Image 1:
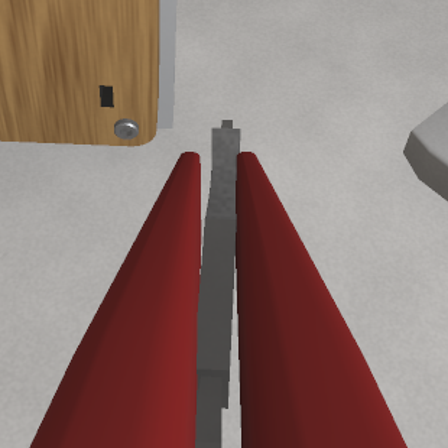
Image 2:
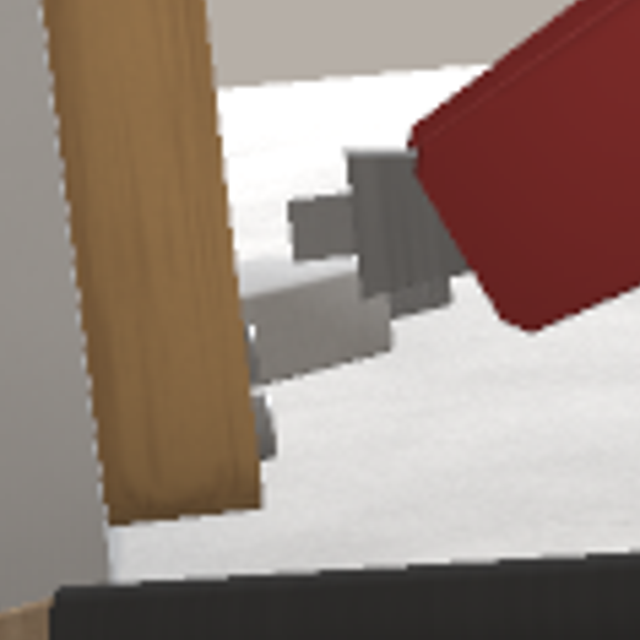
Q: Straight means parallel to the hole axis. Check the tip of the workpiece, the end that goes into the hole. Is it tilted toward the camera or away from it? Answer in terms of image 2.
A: Away from it

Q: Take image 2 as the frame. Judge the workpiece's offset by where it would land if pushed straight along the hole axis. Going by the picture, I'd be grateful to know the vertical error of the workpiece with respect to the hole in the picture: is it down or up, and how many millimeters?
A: Up, 1.6 mm

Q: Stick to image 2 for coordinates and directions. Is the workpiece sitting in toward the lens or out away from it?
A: out

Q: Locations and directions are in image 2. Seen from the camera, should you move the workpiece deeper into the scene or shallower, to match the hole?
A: Shallower
